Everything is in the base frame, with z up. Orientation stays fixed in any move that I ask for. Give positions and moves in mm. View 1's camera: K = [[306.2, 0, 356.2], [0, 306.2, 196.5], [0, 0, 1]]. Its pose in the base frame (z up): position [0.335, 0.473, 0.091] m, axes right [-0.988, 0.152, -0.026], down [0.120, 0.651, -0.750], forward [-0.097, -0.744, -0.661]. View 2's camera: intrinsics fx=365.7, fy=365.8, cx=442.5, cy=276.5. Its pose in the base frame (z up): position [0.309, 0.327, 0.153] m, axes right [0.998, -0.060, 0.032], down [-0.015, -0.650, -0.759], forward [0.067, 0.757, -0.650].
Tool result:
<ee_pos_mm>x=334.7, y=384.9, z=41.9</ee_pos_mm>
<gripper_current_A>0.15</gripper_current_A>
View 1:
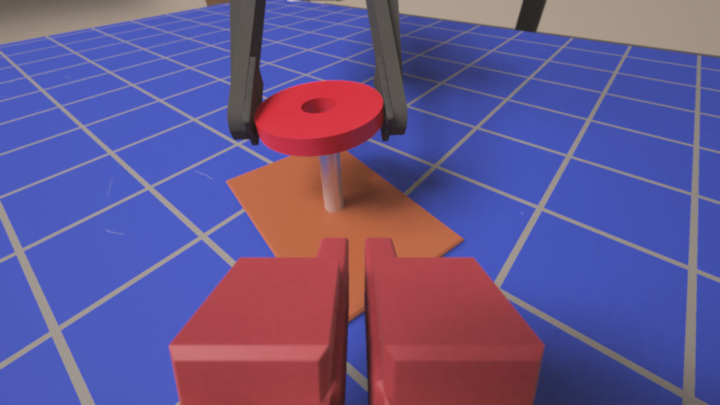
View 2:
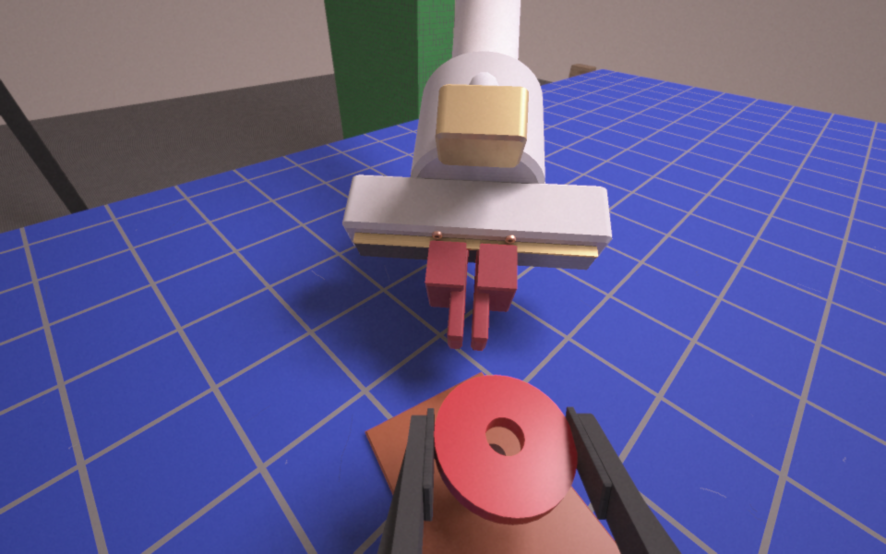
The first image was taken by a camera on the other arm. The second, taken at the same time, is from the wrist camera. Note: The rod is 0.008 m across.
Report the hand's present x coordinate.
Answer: 334.7 mm
